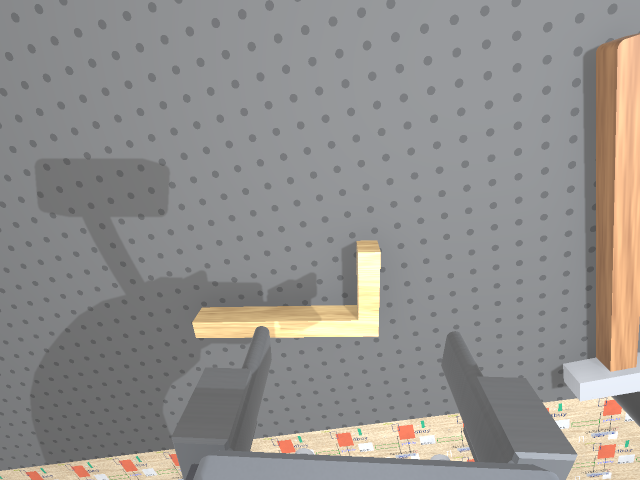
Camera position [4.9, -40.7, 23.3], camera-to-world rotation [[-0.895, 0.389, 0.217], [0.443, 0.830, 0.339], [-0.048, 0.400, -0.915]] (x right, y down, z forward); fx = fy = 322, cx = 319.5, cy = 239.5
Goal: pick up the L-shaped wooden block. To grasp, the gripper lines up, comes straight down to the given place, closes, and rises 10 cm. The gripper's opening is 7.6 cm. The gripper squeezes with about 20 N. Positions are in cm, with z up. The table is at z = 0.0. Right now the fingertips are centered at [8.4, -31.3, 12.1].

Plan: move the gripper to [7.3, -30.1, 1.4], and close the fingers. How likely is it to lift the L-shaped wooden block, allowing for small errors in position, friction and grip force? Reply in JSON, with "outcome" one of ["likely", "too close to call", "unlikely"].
{"outcome": "likely"}

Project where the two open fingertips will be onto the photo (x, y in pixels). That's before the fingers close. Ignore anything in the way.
[317, 252] and [419, 253]

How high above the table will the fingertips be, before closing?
1.4 cm

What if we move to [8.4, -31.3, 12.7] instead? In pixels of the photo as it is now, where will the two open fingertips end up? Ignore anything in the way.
[268, 354] and [447, 360]
